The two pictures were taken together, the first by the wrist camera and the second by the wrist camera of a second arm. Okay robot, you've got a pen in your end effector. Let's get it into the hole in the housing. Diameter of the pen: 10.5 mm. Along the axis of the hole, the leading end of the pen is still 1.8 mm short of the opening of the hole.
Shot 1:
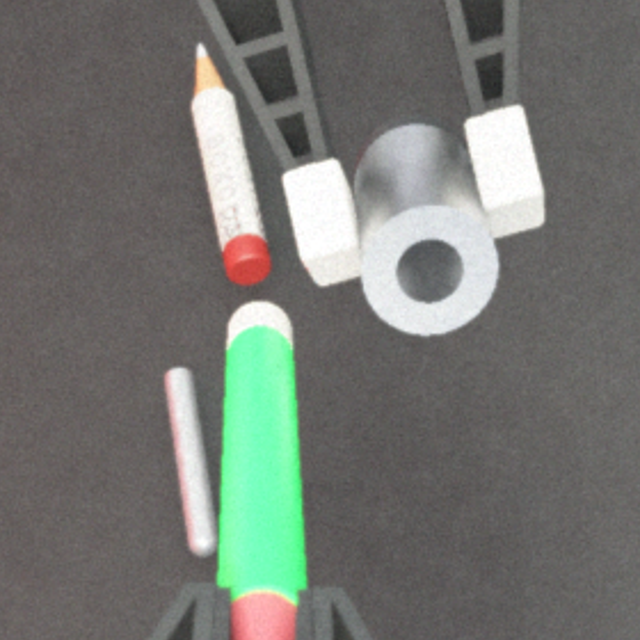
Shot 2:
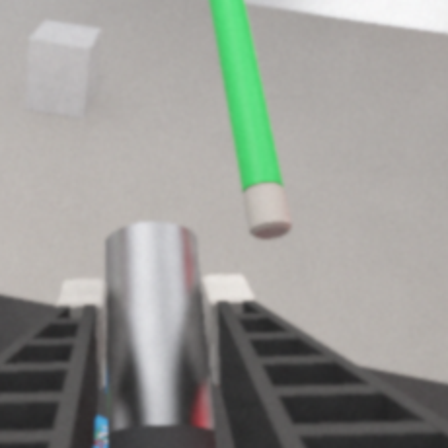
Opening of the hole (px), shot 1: (429, 271)
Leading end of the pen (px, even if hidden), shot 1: (259, 330)
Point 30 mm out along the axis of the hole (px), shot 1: (443, 349)
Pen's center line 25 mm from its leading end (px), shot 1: (260, 388)
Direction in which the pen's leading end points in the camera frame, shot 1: [0.00, -0.52, 0.85]
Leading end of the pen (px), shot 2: (271, 233)
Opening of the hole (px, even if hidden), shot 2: (151, 241)
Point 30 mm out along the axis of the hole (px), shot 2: (145, 136)
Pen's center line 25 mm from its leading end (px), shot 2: (253, 142)
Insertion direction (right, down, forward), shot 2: [0.01, 0.81, -0.59]
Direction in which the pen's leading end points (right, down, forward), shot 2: [0.06, 0.84, -0.55]
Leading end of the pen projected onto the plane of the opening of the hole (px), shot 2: (272, 240)
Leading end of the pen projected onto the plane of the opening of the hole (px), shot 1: (260, 326)

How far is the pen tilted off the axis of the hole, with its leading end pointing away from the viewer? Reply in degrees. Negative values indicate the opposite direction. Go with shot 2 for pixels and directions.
4

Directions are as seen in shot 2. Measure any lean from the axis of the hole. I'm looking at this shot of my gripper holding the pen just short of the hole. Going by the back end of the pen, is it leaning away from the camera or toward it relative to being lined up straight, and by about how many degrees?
Toward the camera, 4°

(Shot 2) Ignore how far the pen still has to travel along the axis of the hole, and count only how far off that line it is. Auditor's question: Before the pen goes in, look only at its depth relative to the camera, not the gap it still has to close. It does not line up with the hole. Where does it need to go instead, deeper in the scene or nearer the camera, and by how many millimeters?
Nearer the camera, 5 mm

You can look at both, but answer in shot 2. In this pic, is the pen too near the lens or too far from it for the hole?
Too far

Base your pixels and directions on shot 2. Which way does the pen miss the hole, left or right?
right

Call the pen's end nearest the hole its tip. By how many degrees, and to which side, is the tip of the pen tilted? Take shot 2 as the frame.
2° to the right

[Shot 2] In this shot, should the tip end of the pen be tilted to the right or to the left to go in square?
It should be tilted to the left.

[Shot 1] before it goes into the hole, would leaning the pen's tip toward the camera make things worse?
no

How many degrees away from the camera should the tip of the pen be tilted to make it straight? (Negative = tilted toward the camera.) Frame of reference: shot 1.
-4°

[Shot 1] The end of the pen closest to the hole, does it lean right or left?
It leans left.
